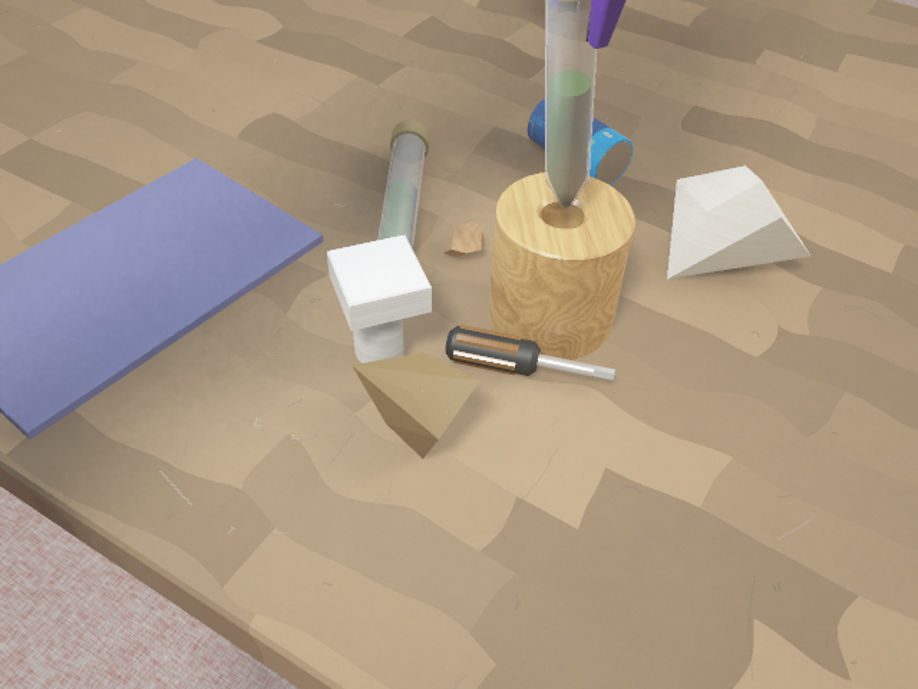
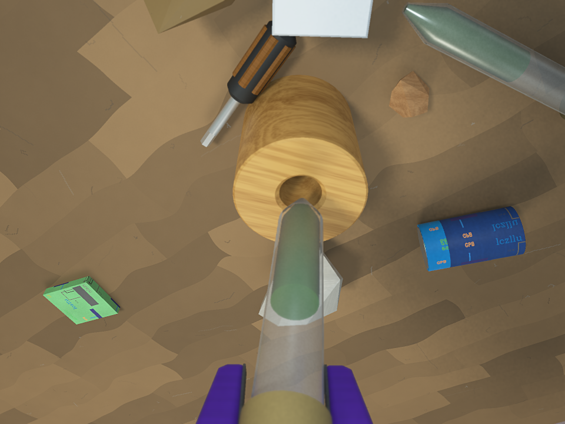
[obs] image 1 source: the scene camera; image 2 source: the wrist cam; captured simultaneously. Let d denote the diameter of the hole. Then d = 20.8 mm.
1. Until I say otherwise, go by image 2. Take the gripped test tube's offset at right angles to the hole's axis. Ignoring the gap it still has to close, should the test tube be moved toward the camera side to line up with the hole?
Yes
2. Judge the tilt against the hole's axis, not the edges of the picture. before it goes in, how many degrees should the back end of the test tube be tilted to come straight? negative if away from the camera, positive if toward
-9°
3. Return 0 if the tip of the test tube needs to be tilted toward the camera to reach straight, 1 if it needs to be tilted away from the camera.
0
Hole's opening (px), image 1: (563, 212)
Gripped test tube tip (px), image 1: (566, 205)
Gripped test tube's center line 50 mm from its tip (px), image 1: (568, 120)
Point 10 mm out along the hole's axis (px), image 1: (565, 195)
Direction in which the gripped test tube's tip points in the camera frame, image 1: [0.08, 0.59, 0.81]
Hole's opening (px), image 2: (300, 195)
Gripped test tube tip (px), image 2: (302, 202)
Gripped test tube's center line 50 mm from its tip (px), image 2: (297, 268)
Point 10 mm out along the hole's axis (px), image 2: (301, 208)
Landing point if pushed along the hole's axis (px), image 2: (302, 198)
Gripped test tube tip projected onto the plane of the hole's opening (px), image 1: (565, 210)
